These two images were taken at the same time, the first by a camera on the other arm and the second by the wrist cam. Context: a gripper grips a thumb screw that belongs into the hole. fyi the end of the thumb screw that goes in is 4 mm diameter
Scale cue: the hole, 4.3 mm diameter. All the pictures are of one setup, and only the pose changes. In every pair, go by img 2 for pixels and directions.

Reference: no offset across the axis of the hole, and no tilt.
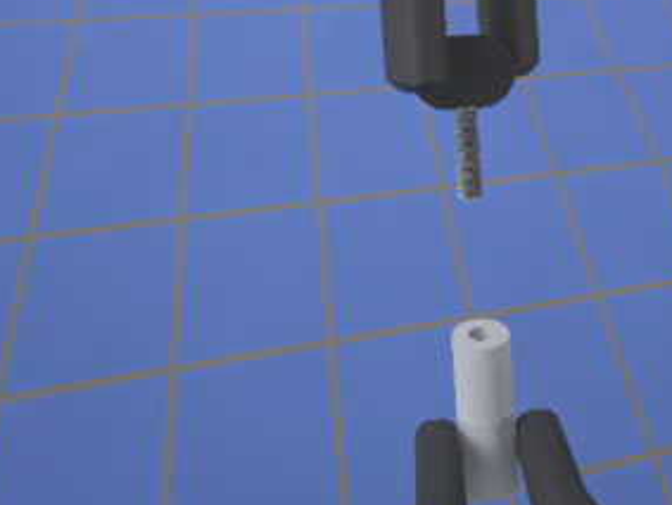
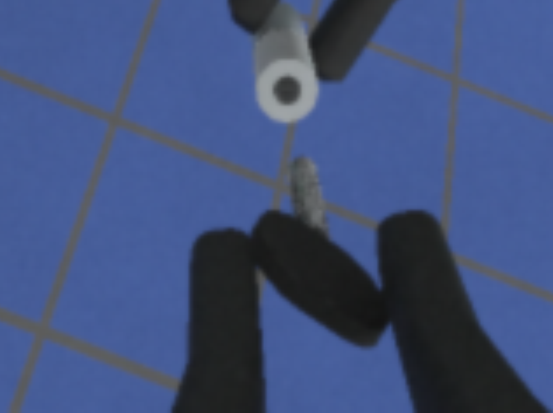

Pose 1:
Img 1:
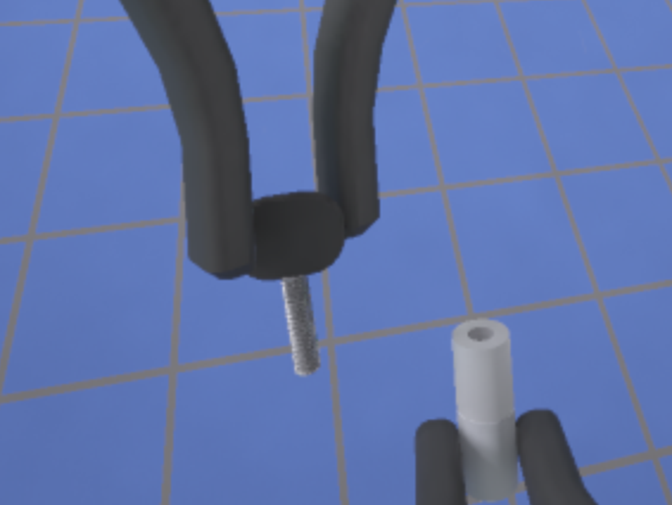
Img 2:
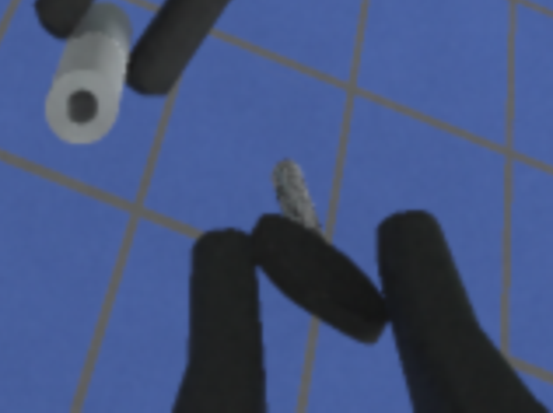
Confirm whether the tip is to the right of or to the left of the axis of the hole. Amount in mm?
26.9 mm right
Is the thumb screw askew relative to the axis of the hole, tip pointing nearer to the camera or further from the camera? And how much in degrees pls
1.1 degrees further
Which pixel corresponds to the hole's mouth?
(81, 106)
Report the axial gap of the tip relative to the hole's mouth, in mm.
1.4

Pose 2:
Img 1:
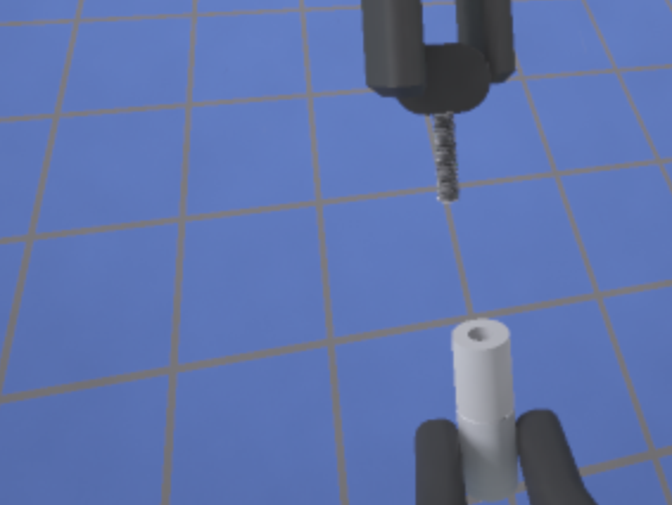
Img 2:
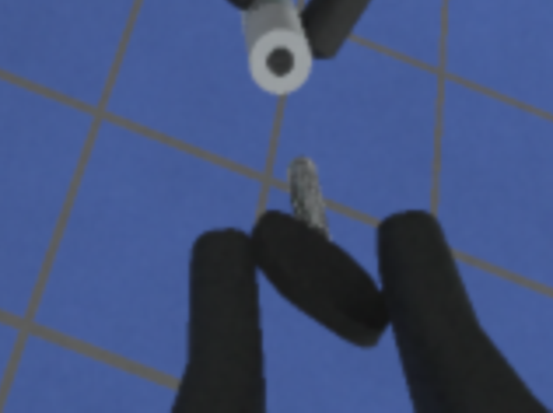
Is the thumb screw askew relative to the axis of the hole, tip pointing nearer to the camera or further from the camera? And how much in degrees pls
1.3 degrees nearer
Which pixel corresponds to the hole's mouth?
(280, 61)
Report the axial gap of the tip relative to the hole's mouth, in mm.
20.9
